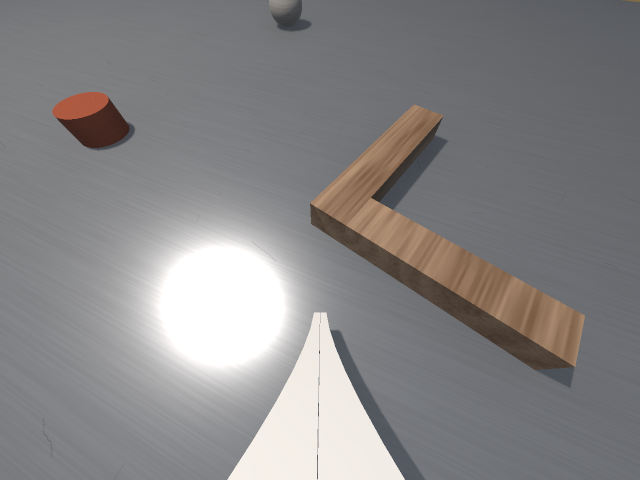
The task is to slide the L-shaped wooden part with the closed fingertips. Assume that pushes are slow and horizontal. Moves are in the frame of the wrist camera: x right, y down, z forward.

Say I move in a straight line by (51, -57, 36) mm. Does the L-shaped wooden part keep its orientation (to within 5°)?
Yes

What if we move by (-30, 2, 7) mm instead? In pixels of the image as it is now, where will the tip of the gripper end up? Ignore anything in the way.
(258, 320)

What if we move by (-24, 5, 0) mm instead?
(267, 332)

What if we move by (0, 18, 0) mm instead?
(320, 360)
